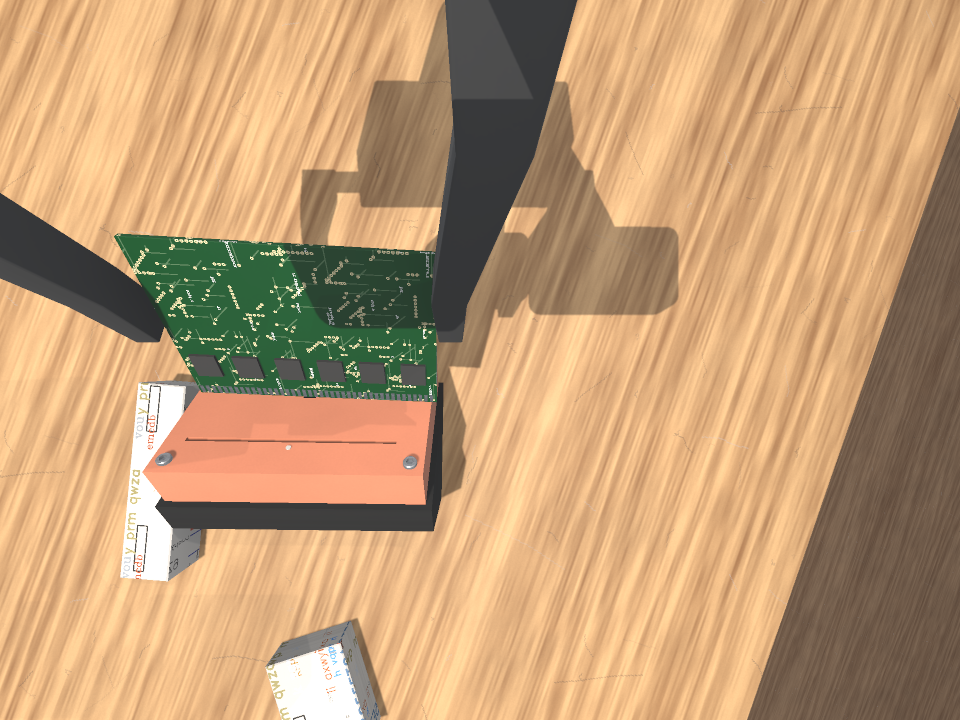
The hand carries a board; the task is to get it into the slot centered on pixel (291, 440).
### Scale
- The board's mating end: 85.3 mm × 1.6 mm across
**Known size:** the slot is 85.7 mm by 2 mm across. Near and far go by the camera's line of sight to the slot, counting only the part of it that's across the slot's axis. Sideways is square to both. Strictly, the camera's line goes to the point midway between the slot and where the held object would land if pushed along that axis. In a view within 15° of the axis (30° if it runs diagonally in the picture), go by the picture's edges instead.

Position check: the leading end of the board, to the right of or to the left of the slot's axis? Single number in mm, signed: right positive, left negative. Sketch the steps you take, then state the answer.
Leading end at (321, 396), slot at (291, 440)
Gap along the axis ≈ 27.0 mm
Pushed straight in, it lands at (335, 443)
Its miss has a component of 40.2 px right
Scale that way ≈ 2.65 px/mm
Offset = 40.2 / 2.65 = 15.2 mm
=> +15.2

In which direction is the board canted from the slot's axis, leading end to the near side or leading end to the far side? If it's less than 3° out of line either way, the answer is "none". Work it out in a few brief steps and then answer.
Leading end at (321, 396)
50 mm back along its center line: (288, 281)
If it were straight, that would be at (285, 275)
The difference has a component of 6.2 px to the near side
At about 1.67 px/mm, that's 6.2 / 1.67 = 3.7 mm
Its tail end leans asin(3.7 / 50) = 4° that way, so its leading end points to the far side
=> Far side

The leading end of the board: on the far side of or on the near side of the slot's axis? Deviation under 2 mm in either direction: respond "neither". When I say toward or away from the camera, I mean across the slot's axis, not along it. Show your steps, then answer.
Leading end at (321, 396), slot at (291, 440)
Gap along the axis ≈ 27.0 mm
Pushed straight in, it lands at (335, 443)
Its miss has a component of 17.3 px to the near side
Scale that way ≈ 1.79 px/mm
Offset = 17.3 / 1.79 = 9.7 mm
=> Near side

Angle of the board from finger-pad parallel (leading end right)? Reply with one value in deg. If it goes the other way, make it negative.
-4
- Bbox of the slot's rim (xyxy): [188, 437, 392, 443]
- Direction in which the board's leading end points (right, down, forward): [-0.06, 0.72, 0.69]
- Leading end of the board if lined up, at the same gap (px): (273, 393)
